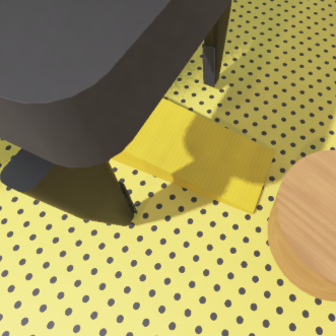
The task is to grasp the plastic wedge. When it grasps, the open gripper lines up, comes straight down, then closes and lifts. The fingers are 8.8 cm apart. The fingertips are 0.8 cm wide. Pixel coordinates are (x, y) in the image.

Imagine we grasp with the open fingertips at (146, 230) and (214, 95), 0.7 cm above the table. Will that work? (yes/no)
yes
